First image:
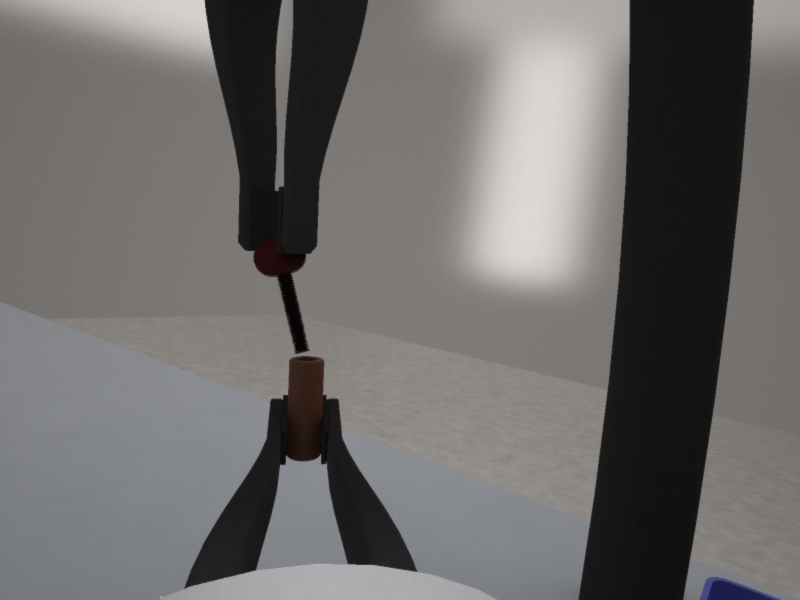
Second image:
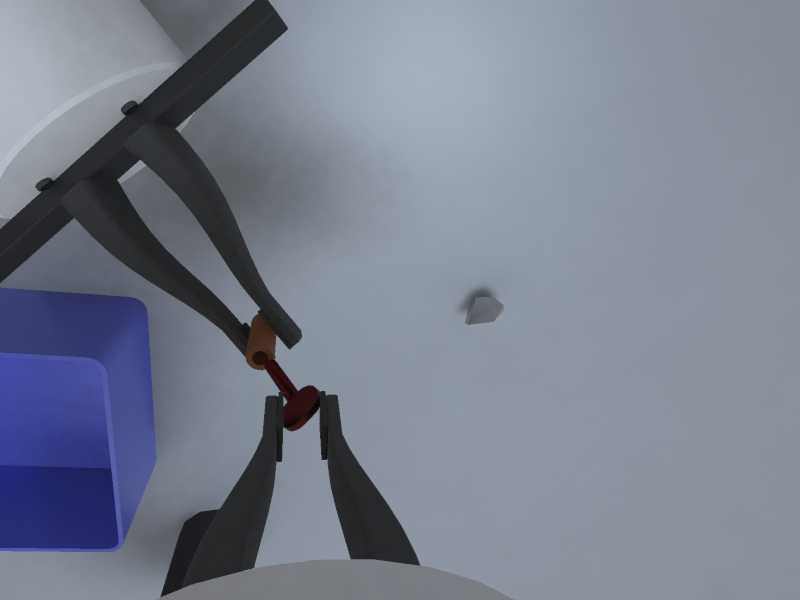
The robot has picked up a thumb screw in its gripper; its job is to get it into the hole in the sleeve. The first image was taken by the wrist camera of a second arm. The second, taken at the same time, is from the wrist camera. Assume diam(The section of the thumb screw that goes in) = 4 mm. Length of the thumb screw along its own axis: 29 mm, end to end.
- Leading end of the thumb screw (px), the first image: (302, 352)
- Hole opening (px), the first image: (306, 359)
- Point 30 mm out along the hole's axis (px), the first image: (311, 234)
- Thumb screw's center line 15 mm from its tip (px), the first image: (288, 293)
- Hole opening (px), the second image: (260, 358)
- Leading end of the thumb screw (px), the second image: (270, 365)
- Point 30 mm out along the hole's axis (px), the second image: (253, 416)
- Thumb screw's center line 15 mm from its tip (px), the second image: (288, 390)
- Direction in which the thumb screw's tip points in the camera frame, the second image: [-0.50, -0.37, 0.78]
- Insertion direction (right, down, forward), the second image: [-0.16, -0.39, 0.91]
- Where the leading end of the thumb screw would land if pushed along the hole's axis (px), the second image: (270, 363)
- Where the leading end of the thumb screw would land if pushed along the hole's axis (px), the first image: (302, 356)

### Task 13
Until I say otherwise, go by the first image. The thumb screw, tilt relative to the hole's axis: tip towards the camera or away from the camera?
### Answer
Towards

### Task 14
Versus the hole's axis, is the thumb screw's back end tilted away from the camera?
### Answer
Yes

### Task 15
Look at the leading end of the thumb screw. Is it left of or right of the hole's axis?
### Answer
Left

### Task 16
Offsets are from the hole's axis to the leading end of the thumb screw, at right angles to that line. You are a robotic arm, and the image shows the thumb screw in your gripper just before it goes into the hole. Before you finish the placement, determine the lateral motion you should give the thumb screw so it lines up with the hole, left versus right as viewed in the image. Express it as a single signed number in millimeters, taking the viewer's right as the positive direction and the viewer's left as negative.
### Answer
+1.1 mm

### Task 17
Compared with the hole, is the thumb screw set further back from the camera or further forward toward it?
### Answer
Further back

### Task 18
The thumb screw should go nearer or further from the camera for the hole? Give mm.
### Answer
Nearer, 3.3 mm.
